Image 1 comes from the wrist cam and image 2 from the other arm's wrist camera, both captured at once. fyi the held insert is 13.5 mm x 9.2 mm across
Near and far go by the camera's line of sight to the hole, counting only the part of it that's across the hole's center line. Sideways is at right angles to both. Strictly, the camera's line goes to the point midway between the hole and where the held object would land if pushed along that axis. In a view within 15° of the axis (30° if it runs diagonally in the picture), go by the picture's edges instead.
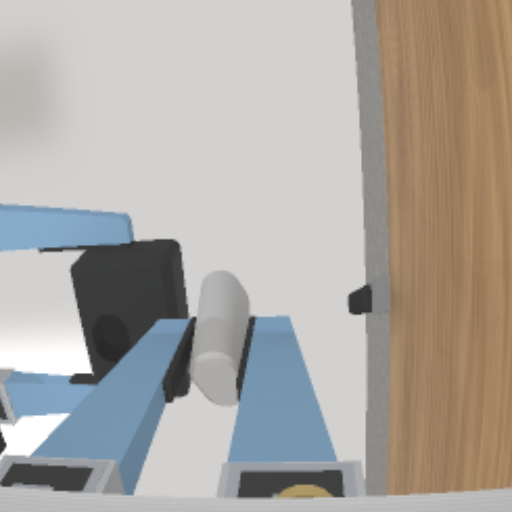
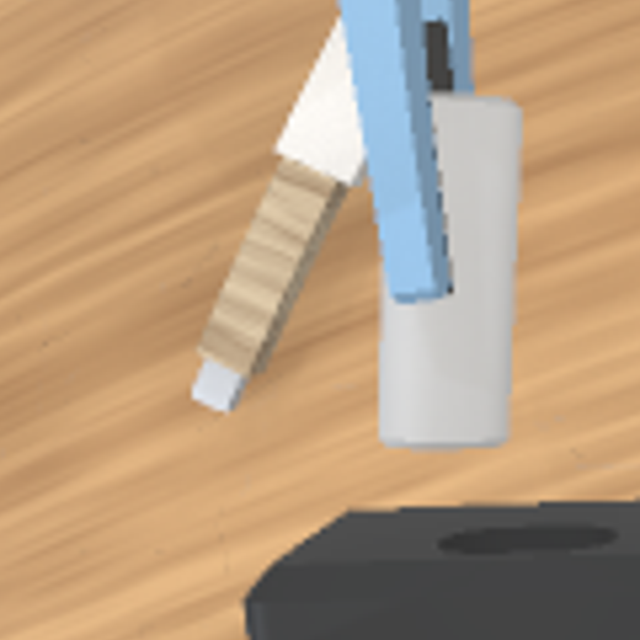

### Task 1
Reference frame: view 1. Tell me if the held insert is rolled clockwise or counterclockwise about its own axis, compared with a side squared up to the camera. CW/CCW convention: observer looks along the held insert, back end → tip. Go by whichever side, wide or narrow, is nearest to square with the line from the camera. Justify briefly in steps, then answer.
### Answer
Across its tip, its midline runs from [212, 299] to [238, 285]
Square to the camera, that would run from [210, 291] to [241, 293]
So it's rolled about 36° counterclockwise
So: Counterclockwise
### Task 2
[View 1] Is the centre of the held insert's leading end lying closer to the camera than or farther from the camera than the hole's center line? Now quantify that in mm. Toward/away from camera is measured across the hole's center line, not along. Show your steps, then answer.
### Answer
View 1: tip at [225, 292], hole at [111, 339]
View 2: tip at [443, 445], hole at [527, 539]
Let g be the gap along the axis, d the offset away from view 1's camera, and s the offset to the right in view 1
s ≈ 22.5 mm
In view 1 it looks -23.0 mm out along the axis: 0.54 g + 0.83 d - 0.12 s = -23.0
In view 2 it looks 10.1 mm out along the axis: 0.98 g - 0.12 d + 0.16 s = 10.1
Solving: g = 3.4 mm, d = -26.6 mm
So: Closer, 26.6 mm
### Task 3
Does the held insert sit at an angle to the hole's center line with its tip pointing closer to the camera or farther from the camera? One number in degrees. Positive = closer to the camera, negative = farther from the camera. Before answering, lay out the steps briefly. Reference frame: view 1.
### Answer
Tip at [225, 292]
30 mm back along its center line: [221, 365]
If it were straight, that would be at [212, 355]
The difference has a component of 7.0 px farther from the camera
At about 4.46 px/mm, that's 7.0 / 4.46 = 1.6 mm
Its back end leans asin(1.6 / 30) = 3° that way, so its tip points closer to the camera
So: 3
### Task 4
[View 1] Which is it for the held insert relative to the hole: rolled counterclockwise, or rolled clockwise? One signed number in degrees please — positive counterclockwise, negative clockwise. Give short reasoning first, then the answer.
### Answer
Across its tip, its midline runs from [212, 299] to [238, 285]
Matched to the hole, that would run from [210, 293] to [241, 291]
So it's rolled about 28° counterclockwise
So: 28
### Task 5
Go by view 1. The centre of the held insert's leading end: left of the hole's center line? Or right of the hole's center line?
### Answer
Right
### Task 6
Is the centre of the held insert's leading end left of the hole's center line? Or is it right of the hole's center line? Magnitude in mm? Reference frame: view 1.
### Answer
Right, 22.5 mm
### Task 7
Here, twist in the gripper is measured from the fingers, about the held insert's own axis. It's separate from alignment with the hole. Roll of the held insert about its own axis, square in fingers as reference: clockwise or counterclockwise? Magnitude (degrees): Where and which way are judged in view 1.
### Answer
Counterclockwise, 27°
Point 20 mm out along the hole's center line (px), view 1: [89, 379]
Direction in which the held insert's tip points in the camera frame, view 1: [-0.04, -0.56, 0.83]
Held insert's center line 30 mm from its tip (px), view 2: [454, 151]
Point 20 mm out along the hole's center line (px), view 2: [514, 282]
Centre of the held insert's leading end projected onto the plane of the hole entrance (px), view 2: [445, 479]
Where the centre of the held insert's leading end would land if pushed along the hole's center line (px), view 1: [226, 287]
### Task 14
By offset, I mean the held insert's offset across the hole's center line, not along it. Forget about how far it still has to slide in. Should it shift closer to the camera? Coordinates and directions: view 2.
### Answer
Yes
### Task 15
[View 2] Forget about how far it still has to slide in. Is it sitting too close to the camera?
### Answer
No
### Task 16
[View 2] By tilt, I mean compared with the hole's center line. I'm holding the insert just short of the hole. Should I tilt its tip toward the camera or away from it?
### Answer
Away from the camera.
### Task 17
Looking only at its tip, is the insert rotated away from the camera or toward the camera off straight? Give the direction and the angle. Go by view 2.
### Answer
Toward the camera, 2°
